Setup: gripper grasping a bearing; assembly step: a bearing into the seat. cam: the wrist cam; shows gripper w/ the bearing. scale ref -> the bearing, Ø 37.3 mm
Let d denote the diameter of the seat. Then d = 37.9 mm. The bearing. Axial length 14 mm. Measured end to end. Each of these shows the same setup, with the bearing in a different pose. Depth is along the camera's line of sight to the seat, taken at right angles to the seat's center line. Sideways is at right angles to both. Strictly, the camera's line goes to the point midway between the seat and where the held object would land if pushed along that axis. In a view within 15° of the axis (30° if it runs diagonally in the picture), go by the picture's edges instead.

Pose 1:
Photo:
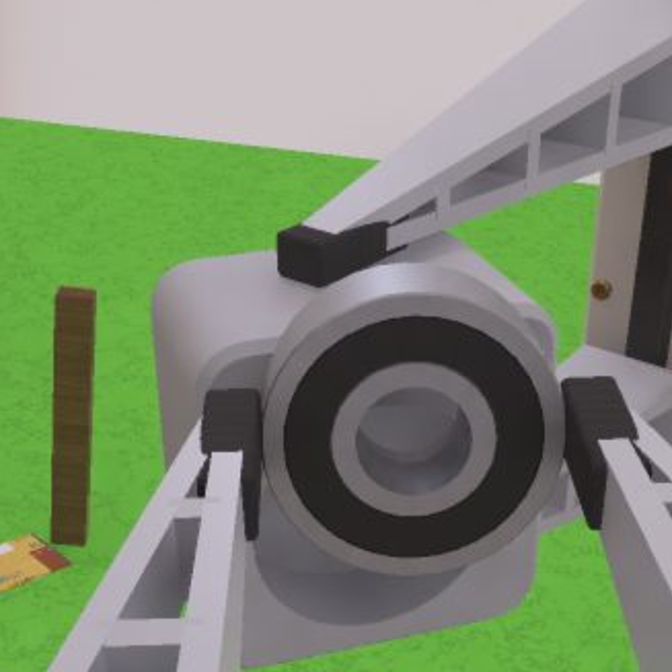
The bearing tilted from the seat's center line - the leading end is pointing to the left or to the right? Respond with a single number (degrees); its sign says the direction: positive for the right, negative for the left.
+10
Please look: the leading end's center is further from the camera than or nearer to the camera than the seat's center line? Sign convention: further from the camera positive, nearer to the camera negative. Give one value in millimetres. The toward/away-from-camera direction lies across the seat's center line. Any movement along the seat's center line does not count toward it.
-19.4
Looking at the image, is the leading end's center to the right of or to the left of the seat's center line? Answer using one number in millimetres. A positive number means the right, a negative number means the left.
+12.8
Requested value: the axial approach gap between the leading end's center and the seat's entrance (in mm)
7.3

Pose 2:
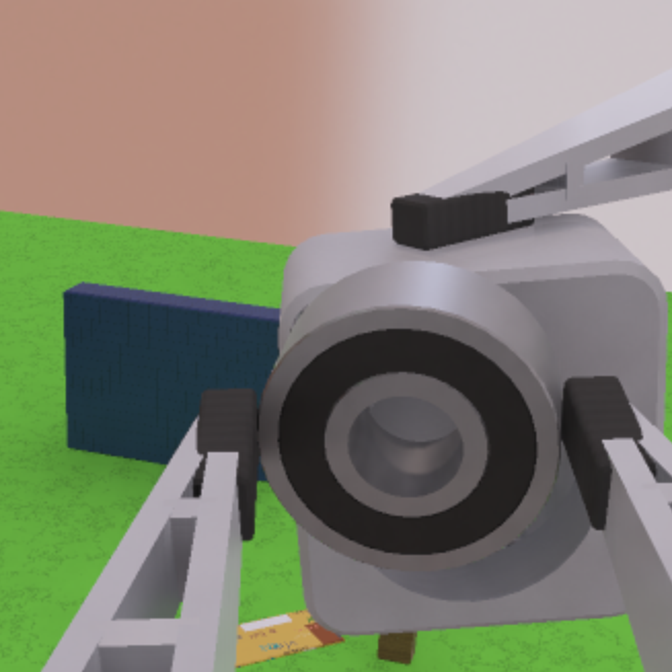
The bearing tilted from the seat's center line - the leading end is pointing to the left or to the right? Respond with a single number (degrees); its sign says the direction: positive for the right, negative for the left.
+12
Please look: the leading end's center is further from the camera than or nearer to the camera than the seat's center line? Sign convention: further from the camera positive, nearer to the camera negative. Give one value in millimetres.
-18.9
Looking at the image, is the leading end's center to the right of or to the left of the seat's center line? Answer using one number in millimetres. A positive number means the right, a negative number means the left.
-3.8
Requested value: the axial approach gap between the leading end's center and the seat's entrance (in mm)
8.3

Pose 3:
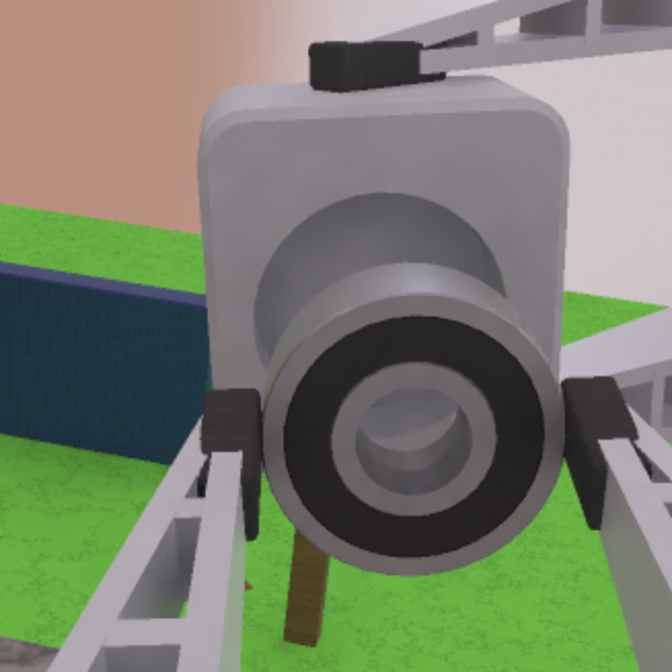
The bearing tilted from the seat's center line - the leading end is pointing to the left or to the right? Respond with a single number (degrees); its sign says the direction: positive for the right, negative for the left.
+3
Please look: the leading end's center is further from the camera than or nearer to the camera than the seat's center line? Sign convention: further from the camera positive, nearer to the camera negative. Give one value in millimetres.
+4.0
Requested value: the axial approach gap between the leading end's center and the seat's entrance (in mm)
23.6

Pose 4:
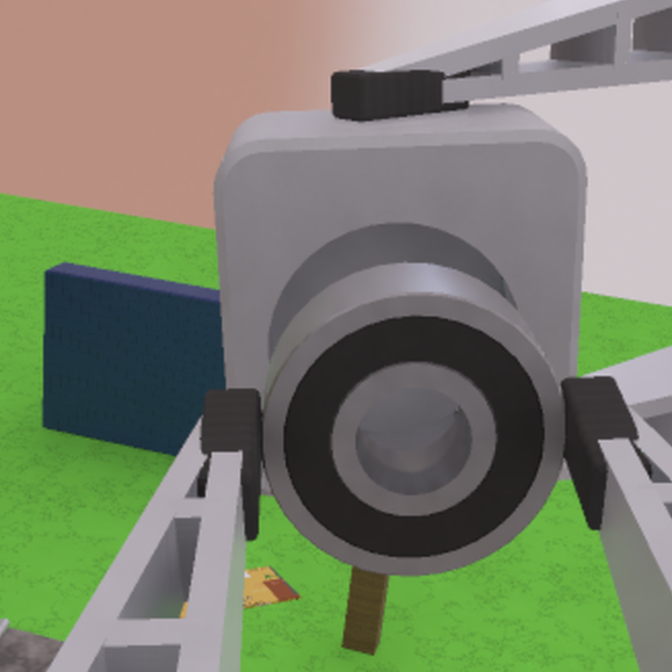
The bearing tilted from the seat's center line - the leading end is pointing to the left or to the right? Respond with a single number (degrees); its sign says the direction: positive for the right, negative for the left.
0
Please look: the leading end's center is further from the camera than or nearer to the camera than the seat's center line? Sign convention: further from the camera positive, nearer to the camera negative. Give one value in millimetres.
0.0
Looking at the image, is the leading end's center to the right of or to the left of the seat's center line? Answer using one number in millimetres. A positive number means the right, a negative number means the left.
0.0
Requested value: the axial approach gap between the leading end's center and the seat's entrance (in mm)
22.5

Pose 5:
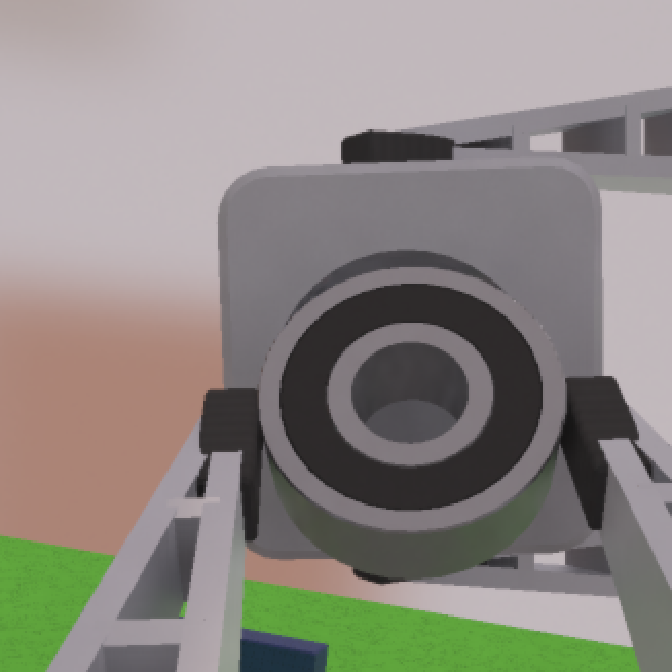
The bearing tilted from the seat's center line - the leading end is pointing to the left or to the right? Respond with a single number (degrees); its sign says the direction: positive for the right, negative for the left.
+3
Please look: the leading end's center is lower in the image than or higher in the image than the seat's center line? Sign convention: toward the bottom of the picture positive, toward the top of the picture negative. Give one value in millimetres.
+7.4
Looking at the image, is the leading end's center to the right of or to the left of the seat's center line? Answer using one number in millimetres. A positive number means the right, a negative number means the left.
+0.4
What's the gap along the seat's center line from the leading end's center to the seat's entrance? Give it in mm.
Hard to tell from nearly end-on: roughly 8 to 26 mm. A look from the side would settle it.

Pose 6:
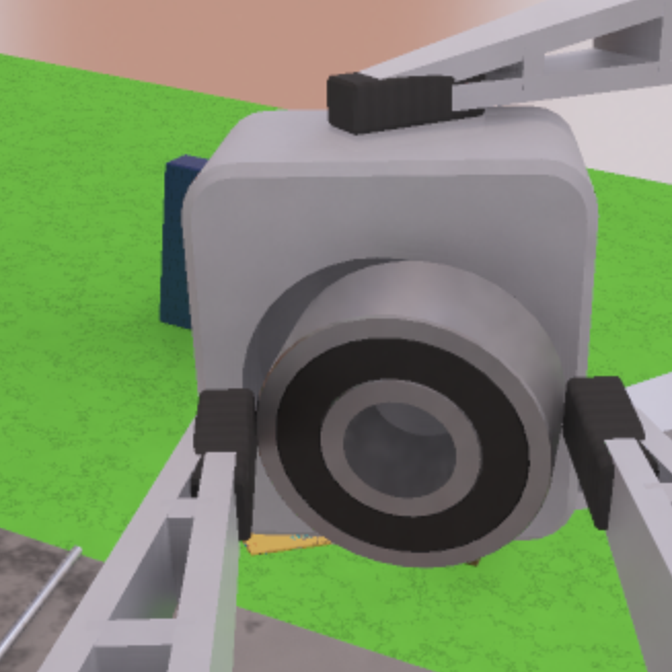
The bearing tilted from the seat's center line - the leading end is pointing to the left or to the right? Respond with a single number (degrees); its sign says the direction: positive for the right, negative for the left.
+9
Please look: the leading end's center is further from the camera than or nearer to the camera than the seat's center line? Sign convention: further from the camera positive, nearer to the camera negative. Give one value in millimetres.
-3.0
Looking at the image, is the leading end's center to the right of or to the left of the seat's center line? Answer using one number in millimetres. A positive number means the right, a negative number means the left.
+5.6
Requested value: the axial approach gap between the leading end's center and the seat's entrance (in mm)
4.9

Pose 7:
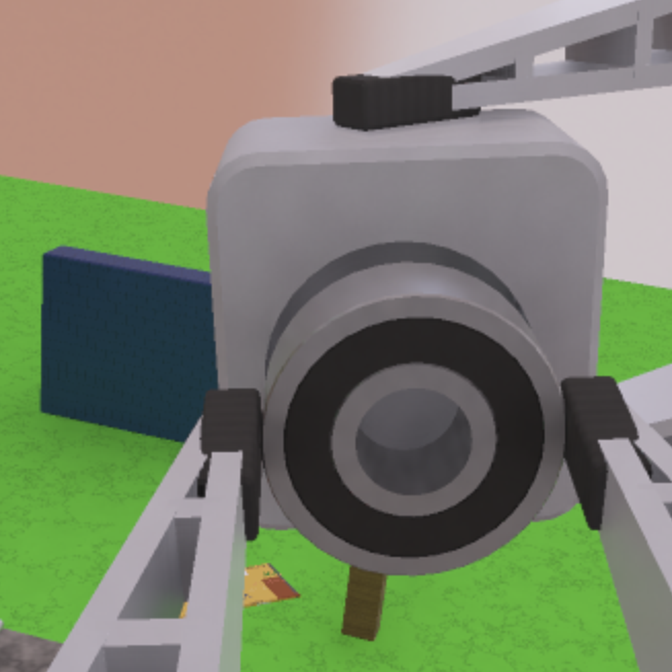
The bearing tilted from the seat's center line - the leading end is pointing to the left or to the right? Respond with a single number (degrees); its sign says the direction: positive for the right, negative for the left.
0
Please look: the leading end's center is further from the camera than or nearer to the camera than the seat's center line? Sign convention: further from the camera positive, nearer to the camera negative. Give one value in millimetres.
-0.1
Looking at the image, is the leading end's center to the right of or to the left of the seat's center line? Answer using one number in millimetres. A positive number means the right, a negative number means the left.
0.0
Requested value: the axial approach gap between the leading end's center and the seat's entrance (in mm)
10.0

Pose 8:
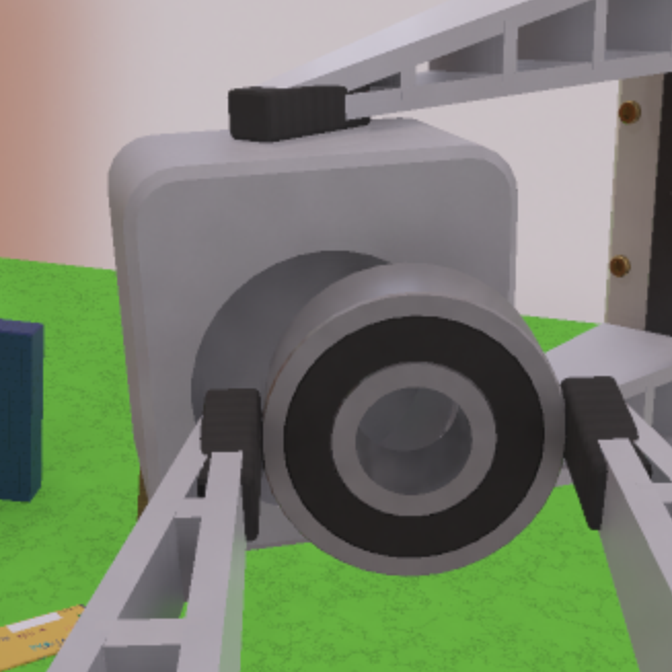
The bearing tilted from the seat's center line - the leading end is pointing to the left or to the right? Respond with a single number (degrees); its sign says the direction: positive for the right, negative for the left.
+13
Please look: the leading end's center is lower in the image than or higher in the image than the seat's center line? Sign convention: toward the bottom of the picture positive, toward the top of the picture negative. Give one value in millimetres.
-0.6
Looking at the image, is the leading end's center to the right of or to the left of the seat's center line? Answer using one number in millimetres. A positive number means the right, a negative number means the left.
+8.2
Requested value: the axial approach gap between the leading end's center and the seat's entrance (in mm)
9.7
